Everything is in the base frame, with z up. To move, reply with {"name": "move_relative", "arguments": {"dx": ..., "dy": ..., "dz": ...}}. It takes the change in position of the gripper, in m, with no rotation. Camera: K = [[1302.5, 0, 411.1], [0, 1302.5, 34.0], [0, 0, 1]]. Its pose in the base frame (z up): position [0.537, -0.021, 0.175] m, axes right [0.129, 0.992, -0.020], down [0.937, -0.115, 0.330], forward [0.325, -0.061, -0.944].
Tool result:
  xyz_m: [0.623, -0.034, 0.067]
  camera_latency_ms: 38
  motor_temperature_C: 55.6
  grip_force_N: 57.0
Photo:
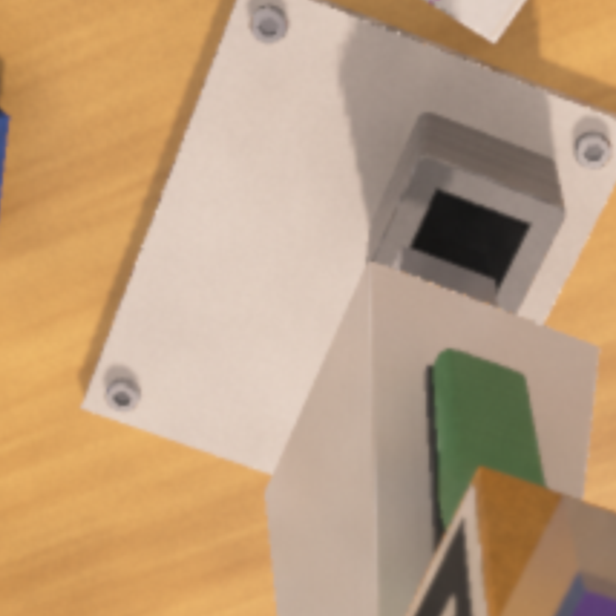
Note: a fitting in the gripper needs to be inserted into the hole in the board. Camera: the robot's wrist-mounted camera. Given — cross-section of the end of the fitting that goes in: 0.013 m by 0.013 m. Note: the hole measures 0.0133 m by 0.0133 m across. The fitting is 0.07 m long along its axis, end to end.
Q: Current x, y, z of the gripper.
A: [0.623, -0.034, 0.067]
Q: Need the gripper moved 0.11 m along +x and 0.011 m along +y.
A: {"name": "move_relative", "arguments": {"dx": 0.110, "dy": 0.011, "dz": 0.000}}
